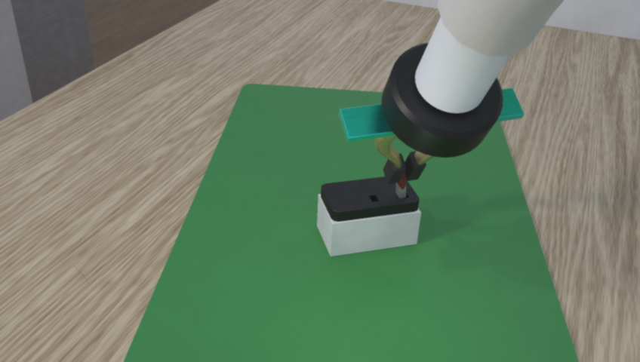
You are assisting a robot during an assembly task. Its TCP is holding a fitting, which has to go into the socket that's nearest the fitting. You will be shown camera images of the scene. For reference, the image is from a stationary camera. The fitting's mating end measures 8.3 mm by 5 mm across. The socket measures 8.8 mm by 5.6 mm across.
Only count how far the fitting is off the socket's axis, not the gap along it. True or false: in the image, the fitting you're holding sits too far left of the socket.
True
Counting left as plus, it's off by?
2.0 mm
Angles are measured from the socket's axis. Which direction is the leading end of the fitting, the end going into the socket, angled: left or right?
right
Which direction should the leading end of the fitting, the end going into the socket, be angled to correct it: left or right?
left
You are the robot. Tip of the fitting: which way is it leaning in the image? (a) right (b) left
a
